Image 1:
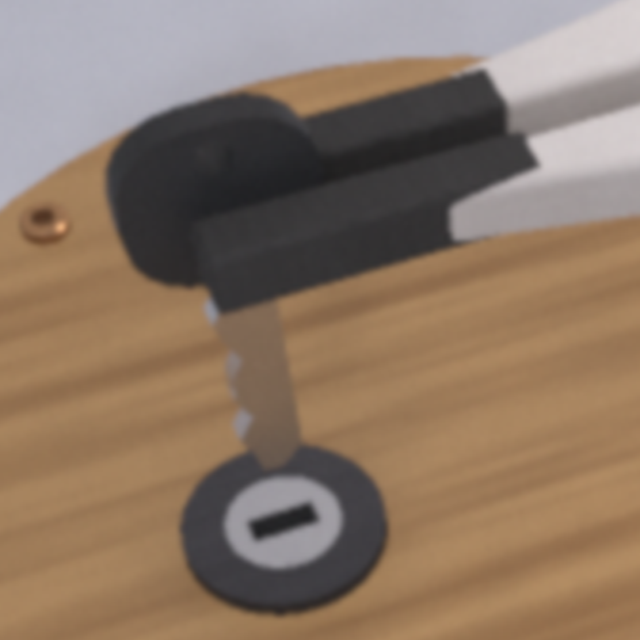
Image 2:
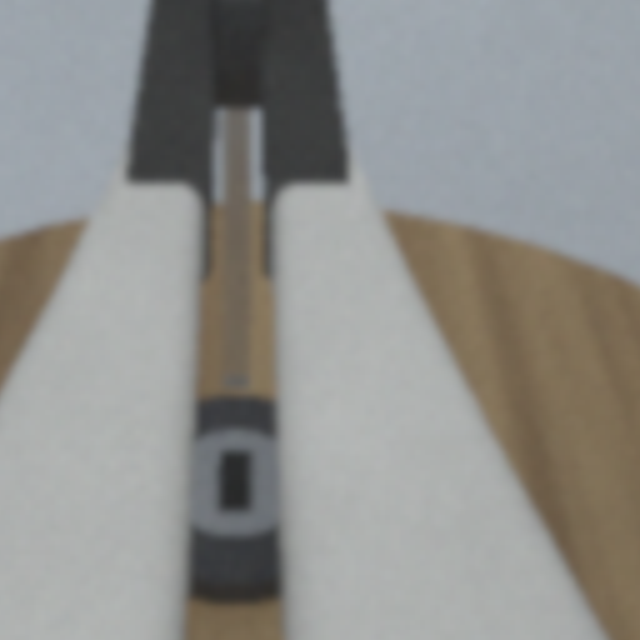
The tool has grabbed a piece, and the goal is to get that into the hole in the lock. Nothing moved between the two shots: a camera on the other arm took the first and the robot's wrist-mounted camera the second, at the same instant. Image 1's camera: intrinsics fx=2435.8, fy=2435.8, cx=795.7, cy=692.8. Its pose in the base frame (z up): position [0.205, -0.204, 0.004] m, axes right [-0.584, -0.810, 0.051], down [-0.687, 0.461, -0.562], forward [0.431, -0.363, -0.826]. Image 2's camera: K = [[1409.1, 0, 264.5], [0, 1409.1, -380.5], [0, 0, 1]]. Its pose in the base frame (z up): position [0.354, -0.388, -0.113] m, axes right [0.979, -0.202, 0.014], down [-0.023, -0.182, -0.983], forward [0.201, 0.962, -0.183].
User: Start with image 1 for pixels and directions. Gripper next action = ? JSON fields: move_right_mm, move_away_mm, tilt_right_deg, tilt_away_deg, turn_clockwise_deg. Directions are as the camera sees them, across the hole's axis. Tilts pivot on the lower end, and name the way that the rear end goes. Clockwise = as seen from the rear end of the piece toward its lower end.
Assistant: {"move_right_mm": 0.0, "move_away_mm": 0.1, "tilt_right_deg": 0, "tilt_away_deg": 0, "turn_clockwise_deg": 0}
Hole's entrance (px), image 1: x=283, y=521
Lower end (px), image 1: x=270, y=459
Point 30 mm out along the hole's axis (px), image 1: x=249, y=348
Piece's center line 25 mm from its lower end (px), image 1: x=240, y=306
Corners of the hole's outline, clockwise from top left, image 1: x=245, y=521, x=311, y=500, x=321, y=521, x=254, y=543
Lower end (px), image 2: x=236, y=378
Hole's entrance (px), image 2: x=235, y=481
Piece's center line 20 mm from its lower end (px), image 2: x=237, y=193
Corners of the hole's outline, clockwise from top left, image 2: x=219, y=450, x=252, y=450, x=253, y=513, x=217, y=513
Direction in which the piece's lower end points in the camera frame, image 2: [-0.01, 0.98, 0.18]
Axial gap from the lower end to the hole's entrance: 11.5 mm
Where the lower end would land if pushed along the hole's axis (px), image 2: x=235, y=480
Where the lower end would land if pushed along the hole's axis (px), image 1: x=283, y=522
